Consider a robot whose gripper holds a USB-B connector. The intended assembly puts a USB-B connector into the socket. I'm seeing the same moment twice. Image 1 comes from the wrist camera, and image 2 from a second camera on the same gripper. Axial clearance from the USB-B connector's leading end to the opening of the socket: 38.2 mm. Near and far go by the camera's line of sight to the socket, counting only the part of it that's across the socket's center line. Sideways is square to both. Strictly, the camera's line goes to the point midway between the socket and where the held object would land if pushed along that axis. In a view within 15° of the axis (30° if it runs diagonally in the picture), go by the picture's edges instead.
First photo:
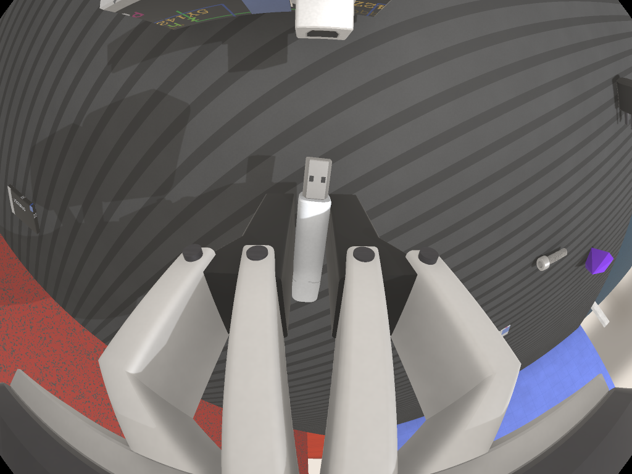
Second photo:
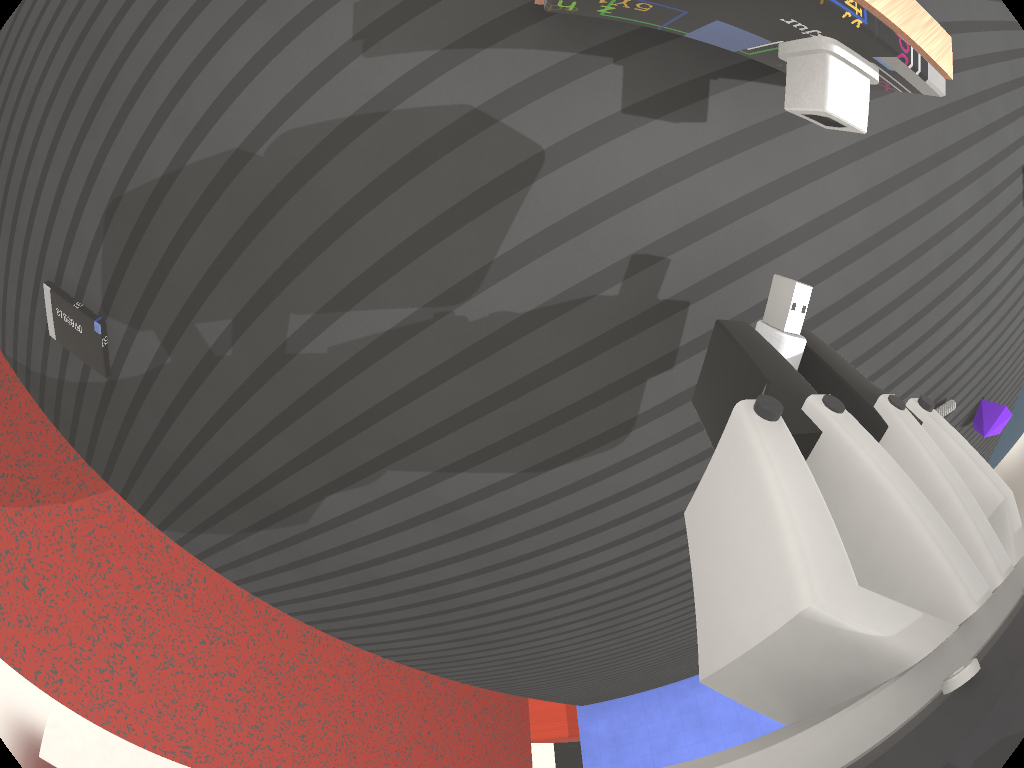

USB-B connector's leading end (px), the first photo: (319, 158)
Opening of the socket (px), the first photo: (322, 33)
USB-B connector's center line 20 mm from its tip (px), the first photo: (312, 219)
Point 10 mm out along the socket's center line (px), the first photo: (321, 66)
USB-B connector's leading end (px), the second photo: (795, 280)
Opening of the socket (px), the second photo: (825, 120)
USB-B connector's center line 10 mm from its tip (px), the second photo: (784, 321)
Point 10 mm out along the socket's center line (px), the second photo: (820, 163)
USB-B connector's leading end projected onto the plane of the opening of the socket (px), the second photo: (825, 120)
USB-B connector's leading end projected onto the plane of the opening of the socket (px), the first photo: (322, 33)
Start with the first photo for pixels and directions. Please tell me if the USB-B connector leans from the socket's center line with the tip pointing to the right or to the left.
Right
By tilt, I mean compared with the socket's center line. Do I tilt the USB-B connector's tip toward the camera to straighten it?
Yes.
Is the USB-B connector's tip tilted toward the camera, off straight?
No.
